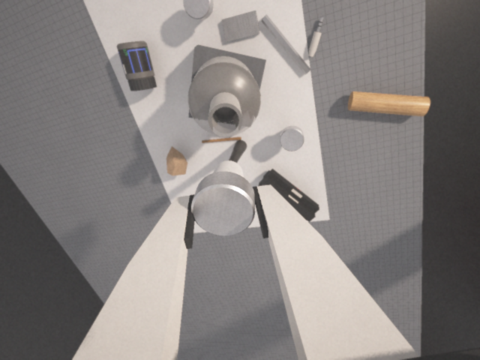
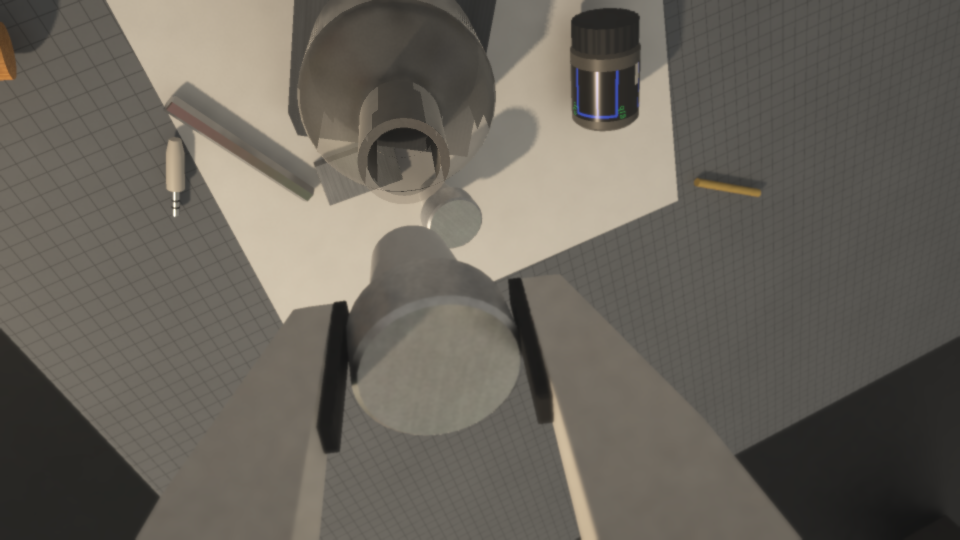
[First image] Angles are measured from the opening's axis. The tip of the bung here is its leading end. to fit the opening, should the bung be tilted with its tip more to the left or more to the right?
left
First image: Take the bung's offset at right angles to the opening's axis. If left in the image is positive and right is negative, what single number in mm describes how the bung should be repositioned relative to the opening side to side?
+1 mm
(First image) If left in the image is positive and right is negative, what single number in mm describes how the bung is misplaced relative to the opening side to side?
-1 mm
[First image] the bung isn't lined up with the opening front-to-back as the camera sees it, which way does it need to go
forward, toward the camera
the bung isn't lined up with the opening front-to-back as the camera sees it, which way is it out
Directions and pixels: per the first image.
back, away from the camera
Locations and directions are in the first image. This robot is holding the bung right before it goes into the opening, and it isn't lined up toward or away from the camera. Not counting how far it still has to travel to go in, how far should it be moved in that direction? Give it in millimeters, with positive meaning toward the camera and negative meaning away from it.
+8 mm
